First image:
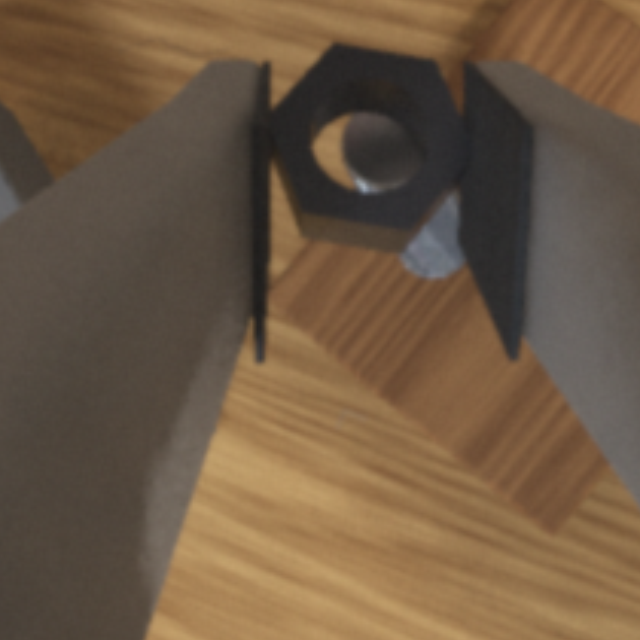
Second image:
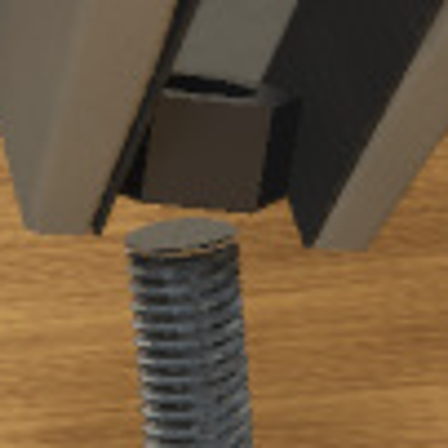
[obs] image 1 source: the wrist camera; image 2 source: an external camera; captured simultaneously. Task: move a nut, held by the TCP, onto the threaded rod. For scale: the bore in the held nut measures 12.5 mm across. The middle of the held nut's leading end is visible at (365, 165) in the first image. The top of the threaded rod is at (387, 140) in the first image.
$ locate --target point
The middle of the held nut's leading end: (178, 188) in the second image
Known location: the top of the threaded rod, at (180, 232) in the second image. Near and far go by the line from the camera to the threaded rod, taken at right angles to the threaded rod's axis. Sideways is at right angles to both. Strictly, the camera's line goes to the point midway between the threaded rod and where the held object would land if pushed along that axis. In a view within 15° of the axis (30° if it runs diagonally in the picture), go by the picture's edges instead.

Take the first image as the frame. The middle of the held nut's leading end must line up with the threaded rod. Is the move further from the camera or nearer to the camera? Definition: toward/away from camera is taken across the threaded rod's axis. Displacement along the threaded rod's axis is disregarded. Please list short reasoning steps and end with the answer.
The first image: leading end at (365, 165), threaded rod at (387, 140)
The second image: leading end at (178, 188), threaded rod at (180, 232)
Let g be the gap along the axis, d the offset away from the first image's camera, and s the offset to the right in the first image
s ≈ -3.6 mm
In the first image it looks -1.4 mm out along the axis: 0.38 g + 0.92 d + 0.03 s = -1.4
In the second image it looks 4.4 mm out along the axis: 0.96 g + 0.19 d + 0.19 s = 4.4
Solving: g = 6.1 mm, d = -3.9 mm
Answer: Further
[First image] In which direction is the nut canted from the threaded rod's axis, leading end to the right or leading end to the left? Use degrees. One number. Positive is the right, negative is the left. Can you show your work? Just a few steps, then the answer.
Leading end at (365, 165)
10 mm back along its center line: (370, 134)
If it were straight, that would be at (347, 133)
The difference has a component of 20.3 px to the right
At about 9.64 px/mm, that's 20.3 / 9.64 = 2.1 mm
Its back end leans asin(2.1 / 10) = 12° that way, so its leading end points to the left
Answer: -12
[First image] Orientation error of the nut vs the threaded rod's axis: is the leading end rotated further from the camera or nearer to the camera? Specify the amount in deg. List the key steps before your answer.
Leading end at (365, 165)
10 mm back along its center line: (370, 134)
If it were straight, that would be at (347, 133)
The difference has a component of 10.3 px nearer to the camera
At about 8.85 px/mm, that's 10.3 / 8.85 = 1.2 mm
Its back end leans asin(1.2 / 10) = 7° that way, so its leading end points further from the camera
Answer: 7 degrees further
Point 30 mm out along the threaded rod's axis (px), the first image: (334, 30)
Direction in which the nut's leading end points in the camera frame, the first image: [0.00, 0.31, 0.95]
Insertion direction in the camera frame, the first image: [0.24, 0.33, 0.91]
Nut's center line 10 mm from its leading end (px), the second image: (193, 86)
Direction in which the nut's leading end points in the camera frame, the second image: [-0.12, 0.94, 0.33]
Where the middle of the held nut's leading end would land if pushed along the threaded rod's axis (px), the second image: (183, 247)
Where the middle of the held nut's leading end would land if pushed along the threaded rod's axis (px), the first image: (374, 181)
